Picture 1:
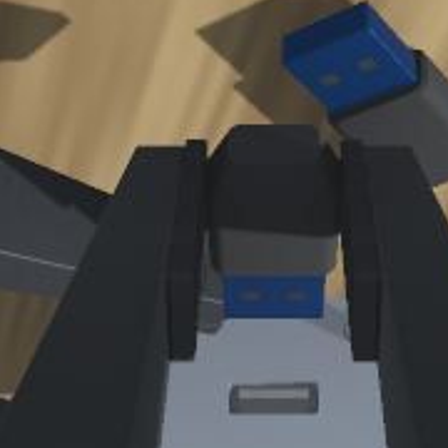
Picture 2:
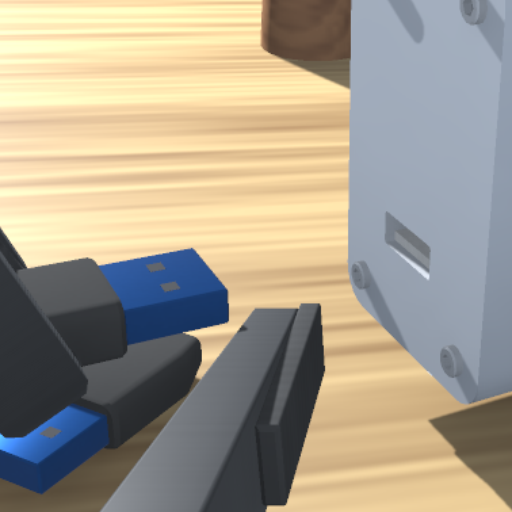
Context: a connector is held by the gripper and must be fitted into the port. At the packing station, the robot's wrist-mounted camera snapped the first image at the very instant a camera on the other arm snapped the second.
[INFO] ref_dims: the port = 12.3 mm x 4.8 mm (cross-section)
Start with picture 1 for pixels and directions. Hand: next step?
It's lined up and straight, so slide it straight in.
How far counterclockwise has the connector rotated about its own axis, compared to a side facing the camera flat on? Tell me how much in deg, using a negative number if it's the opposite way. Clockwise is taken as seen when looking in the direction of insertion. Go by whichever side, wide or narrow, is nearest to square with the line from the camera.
0
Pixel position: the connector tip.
(273, 303)
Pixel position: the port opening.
(273, 397)
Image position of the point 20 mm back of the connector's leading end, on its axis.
(273, 211)
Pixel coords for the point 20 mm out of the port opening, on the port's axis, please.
(273, 327)
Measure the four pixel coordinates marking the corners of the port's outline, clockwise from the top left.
(229, 381), (317, 381), (318, 413), (228, 413)
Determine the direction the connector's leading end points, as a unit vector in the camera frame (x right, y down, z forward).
[0.00, 0.64, 0.77]
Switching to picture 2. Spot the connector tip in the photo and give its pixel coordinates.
(211, 284)
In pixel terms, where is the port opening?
(406, 244)
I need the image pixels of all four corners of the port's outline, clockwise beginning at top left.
(385, 210), (430, 247), (428, 280), (384, 242)
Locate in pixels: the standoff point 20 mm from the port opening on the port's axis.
(262, 274)
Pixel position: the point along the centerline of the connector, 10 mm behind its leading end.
(126, 301)
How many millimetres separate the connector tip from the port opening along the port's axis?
26.4 mm
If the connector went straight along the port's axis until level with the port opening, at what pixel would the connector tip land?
(406, 243)
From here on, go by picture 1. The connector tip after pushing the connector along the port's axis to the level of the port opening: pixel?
(273, 398)
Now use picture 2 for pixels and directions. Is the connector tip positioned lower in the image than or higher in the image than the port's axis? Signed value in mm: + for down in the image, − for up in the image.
-0.1
